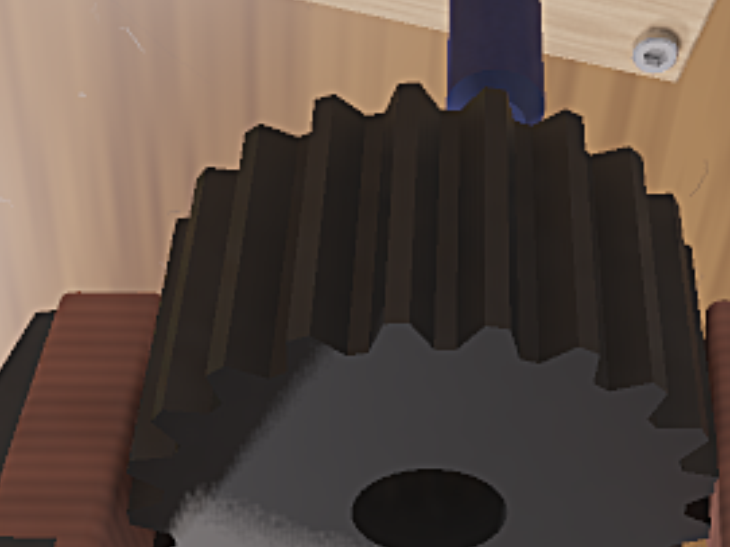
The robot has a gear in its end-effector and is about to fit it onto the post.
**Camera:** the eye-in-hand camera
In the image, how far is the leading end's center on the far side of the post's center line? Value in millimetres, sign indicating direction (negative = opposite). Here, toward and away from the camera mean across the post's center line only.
-3.0
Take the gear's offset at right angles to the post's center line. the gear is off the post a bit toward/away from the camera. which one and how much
toward, 3.0 mm
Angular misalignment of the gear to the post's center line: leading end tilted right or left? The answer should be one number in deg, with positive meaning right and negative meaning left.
0.1
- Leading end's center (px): (436, 277)
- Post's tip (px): (496, 121)
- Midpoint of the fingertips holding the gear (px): (443, 343)
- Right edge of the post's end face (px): (524, 121)
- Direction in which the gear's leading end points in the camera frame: [-0.06, -0.72, 0.70]
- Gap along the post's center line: 20.3 mm
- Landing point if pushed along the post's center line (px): (441, 93)
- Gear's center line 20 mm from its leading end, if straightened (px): (430, 513)
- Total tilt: 0.1°
